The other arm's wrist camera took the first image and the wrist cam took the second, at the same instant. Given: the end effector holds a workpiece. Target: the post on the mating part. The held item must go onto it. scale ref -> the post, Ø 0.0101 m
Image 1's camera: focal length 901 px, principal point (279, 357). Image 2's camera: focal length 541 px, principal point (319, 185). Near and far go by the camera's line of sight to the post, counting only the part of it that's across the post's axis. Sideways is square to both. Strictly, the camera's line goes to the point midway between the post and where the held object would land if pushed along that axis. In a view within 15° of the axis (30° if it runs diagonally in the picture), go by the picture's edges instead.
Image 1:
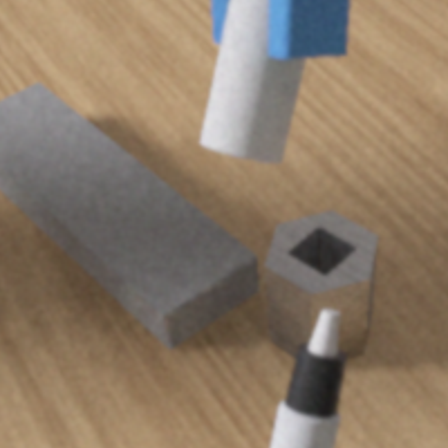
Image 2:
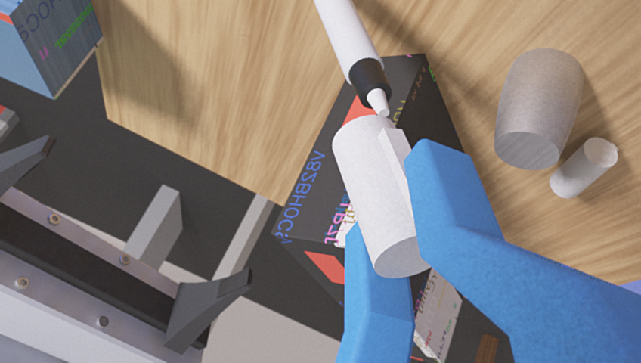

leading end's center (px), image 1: (241, 153)
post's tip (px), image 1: (331, 312)
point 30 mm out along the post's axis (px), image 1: (367, 141)
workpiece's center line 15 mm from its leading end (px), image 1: (261, 62)
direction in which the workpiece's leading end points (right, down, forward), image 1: [-0.24, 0.93, 0.30]
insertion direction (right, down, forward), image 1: [-0.19, 0.94, 0.28]
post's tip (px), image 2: (383, 113)
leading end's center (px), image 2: (364, 138)
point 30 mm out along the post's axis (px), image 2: (422, 196)
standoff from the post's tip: 24.2 mm
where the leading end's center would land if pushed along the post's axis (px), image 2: (337, 71)
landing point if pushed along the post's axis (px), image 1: (217, 291)
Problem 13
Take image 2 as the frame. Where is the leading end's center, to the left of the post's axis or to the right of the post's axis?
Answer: left
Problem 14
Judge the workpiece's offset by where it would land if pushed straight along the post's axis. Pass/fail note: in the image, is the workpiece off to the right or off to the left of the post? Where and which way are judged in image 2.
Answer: Off to the left
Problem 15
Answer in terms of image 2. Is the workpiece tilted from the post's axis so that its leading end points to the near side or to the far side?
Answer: near side
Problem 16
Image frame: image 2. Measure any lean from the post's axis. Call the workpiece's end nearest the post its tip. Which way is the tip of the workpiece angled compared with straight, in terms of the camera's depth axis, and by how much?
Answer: Toward the camera, 3°
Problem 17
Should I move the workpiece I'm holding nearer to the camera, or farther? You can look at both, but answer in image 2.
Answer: I should move it farther.
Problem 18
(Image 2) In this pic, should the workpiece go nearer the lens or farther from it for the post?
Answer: Farther
